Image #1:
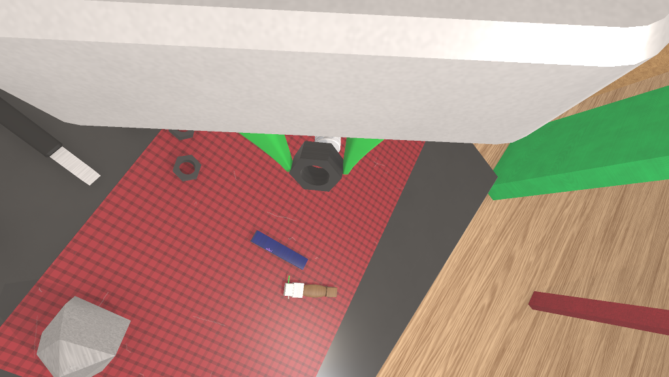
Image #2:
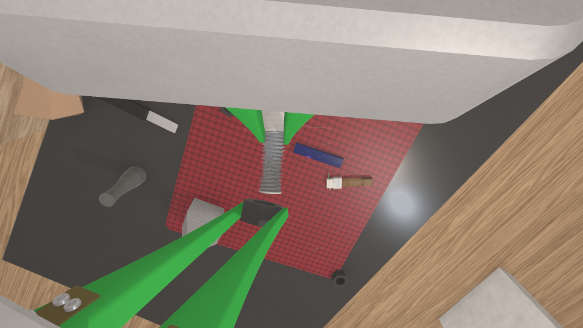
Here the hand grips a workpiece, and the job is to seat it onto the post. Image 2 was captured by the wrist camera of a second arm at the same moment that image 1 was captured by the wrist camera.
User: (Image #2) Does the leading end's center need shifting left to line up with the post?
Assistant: no
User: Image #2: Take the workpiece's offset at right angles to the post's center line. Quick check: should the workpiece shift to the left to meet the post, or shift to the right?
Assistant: It should shift to the right.
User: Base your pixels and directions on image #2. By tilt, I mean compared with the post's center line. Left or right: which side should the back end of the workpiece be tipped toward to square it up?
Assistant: Right
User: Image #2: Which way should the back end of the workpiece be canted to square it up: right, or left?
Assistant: It should be canted right.
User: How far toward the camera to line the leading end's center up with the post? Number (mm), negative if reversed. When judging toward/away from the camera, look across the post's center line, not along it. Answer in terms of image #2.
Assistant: 2.6
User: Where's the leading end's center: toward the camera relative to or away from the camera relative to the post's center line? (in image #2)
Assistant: away
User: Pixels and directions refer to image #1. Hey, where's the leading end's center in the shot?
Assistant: [319, 158]
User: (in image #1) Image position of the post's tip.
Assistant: [327, 148]
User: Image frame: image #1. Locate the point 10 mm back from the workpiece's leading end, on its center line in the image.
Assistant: [316, 171]
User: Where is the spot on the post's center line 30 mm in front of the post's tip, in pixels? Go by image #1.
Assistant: [324, 190]
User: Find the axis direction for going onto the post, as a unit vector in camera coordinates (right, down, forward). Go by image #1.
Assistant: [0.03, -0.83, 0.55]
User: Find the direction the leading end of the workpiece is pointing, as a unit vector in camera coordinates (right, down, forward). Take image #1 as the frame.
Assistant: [0.14, -0.78, 0.61]
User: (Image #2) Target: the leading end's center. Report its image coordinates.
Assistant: [264, 202]
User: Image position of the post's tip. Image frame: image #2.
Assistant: [270, 192]
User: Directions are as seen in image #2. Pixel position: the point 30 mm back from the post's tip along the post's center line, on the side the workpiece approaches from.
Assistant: [266, 237]
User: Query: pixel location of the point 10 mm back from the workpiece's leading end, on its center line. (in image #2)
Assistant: [261, 217]
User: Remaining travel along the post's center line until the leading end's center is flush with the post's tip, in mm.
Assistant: 7.4 mm
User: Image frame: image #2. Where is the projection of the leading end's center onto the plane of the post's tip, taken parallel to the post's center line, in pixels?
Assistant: [265, 192]
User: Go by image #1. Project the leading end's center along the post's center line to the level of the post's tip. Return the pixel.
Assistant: [319, 148]
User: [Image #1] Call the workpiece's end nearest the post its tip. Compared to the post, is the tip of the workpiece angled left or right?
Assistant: Right.
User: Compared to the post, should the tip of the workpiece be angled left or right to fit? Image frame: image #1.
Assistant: Left.
